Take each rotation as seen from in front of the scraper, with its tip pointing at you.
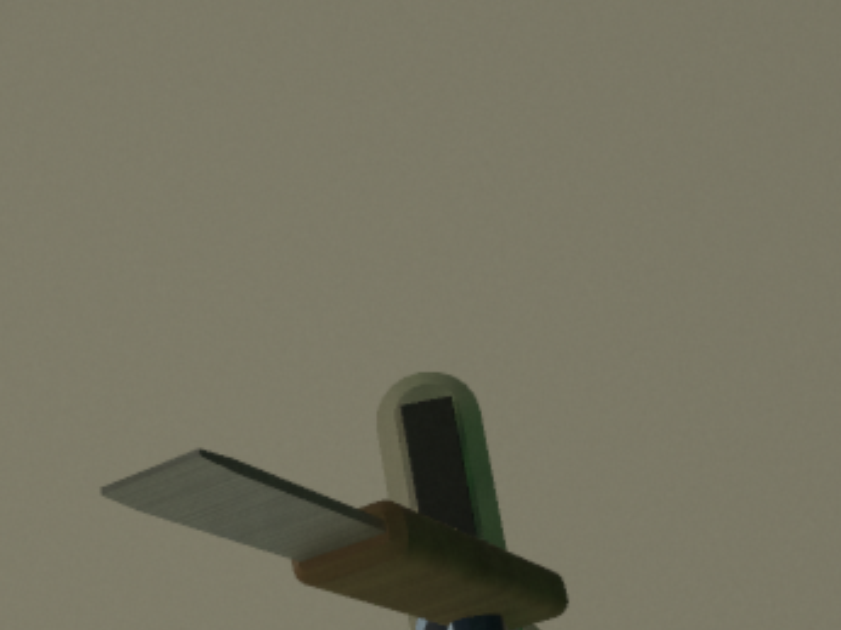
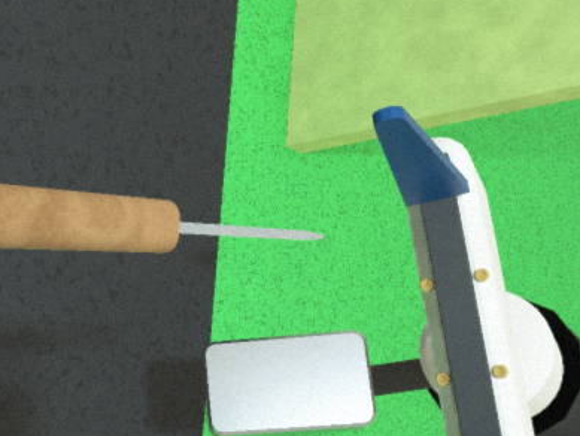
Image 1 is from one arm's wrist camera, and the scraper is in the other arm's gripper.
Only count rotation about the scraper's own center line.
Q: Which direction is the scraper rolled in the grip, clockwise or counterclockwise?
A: counterclockwise
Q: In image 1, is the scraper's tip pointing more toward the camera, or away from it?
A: toward
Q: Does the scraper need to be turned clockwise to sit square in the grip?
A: yes
